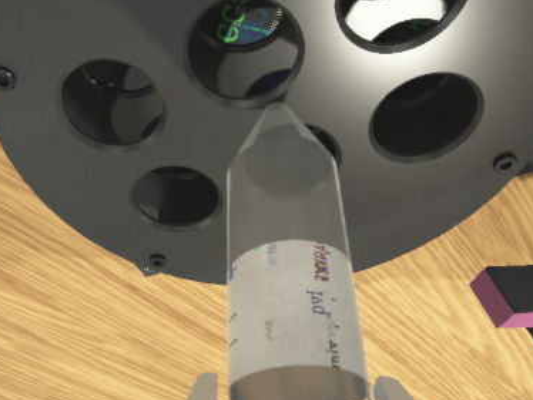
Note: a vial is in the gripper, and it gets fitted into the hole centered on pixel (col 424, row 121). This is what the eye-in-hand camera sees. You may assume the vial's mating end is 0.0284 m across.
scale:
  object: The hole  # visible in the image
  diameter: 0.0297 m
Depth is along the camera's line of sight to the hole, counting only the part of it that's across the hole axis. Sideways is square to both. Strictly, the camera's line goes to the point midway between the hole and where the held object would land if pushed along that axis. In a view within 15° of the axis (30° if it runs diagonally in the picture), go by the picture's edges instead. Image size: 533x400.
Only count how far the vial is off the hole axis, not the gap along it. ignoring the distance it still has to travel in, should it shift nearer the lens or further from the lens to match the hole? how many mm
further from the lens, 21.5 mm
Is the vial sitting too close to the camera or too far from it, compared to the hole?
Too close
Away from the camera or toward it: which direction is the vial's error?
Toward the camera.
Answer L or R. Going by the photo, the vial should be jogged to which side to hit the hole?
R
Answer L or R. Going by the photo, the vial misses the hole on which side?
L
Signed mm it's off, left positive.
39.4 mm
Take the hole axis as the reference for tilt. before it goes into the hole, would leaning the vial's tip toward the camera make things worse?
yes
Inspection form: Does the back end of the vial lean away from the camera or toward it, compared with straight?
The back end leans 3° away from the camera.
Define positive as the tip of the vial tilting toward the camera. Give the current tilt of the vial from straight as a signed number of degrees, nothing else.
3
